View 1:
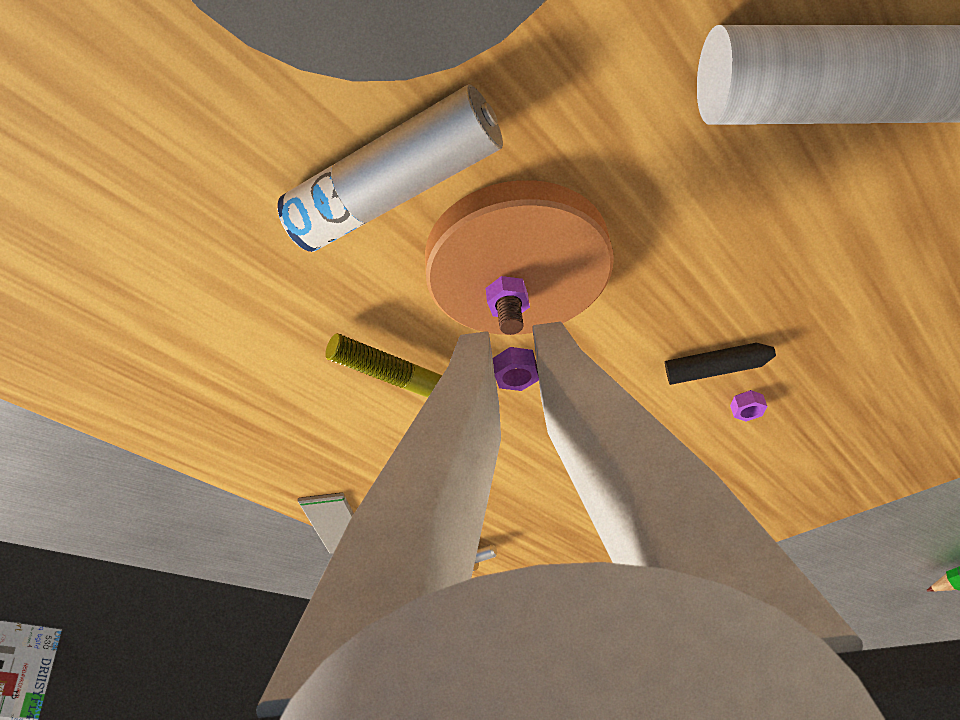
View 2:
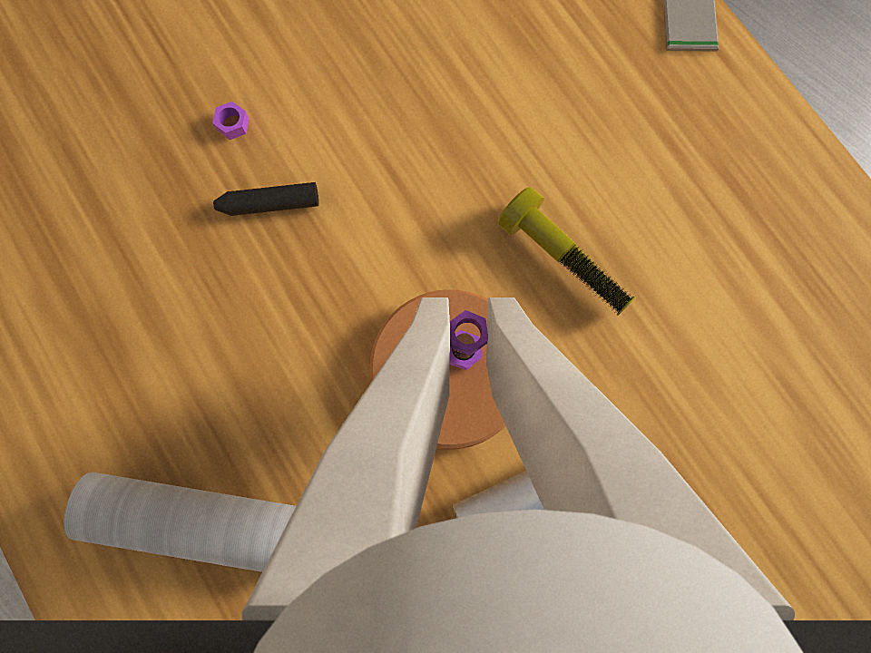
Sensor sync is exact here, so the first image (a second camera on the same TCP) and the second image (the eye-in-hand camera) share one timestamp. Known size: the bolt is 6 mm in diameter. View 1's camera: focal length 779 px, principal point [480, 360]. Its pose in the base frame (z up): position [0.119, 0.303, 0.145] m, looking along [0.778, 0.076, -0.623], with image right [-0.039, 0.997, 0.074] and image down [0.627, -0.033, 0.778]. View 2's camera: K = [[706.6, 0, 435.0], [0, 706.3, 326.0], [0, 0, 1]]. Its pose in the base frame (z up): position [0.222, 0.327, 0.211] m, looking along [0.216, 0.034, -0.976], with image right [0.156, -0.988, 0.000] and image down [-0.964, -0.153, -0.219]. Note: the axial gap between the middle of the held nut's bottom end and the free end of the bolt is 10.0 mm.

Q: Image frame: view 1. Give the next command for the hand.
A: It's lined up and straight, so guide it straight on.
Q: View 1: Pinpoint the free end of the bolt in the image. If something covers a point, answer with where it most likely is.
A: [511, 327]
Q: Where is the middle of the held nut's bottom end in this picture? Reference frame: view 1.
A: [514, 360]
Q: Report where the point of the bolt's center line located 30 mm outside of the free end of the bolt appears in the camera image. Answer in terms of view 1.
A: [525, 430]
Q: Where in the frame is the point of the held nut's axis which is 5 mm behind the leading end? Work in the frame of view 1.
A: [516, 377]
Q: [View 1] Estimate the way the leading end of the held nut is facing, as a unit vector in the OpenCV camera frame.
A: [-0.07, -0.78, 0.62]
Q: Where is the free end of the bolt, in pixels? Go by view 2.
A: [464, 343]
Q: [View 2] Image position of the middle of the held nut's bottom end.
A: [467, 335]
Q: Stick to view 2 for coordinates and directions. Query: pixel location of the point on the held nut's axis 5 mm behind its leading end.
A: [468, 331]
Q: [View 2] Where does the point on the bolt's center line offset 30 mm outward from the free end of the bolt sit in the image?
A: [470, 318]
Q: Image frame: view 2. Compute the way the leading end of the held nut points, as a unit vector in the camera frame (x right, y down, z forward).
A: [0.00, 0.22, 0.98]
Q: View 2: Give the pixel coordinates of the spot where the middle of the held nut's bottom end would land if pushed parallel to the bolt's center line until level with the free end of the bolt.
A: [465, 342]
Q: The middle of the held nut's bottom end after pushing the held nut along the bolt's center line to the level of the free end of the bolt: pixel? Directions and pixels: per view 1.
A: [510, 328]
